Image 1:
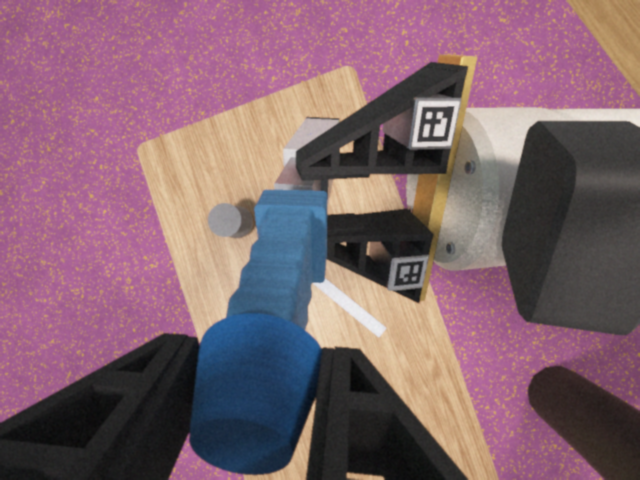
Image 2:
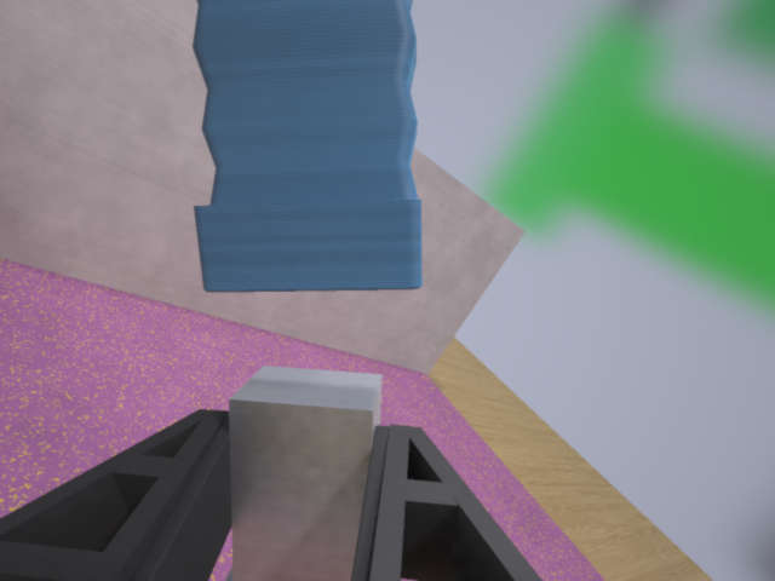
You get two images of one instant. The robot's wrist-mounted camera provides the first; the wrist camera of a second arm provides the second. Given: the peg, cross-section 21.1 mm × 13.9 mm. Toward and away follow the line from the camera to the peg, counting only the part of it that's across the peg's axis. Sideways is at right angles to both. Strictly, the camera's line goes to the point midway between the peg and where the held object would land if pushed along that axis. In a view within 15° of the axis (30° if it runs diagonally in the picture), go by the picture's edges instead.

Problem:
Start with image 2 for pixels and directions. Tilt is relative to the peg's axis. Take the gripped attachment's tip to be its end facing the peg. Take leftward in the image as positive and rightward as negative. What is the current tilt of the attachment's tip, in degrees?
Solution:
-4.3°

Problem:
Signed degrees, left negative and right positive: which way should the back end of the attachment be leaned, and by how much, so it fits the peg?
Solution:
+4.3°
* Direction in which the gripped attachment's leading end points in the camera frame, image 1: [0.07, -0.54, 0.84]
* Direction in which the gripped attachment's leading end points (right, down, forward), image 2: [0.03, 0.98, 0.21]
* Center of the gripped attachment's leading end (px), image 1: (296, 228)
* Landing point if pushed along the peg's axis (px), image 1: (304, 205)
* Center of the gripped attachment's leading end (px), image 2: (325, 276)
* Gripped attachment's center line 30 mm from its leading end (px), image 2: (312, 45)

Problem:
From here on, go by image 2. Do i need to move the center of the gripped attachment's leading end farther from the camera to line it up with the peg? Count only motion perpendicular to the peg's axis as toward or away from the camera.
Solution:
Yes

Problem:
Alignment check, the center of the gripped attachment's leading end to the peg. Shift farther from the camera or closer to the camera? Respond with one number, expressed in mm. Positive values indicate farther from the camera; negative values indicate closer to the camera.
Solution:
4.5

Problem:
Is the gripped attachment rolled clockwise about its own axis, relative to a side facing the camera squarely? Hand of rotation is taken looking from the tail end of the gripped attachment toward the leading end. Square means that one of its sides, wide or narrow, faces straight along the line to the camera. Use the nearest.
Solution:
Yes
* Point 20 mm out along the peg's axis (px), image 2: (314, 261)
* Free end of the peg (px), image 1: (293, 211)
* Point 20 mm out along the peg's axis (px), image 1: (283, 237)
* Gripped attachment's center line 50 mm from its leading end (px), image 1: (264, 355)
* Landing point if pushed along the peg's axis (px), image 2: (323, 397)
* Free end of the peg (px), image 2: (312, 385)

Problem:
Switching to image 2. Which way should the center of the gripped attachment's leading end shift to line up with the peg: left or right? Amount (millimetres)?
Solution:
Left, 1.7 mm

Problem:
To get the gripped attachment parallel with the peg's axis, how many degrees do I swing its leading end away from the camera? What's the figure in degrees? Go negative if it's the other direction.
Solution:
-0.7

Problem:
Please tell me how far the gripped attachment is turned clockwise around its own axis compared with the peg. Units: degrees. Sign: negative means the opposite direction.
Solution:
-1.2
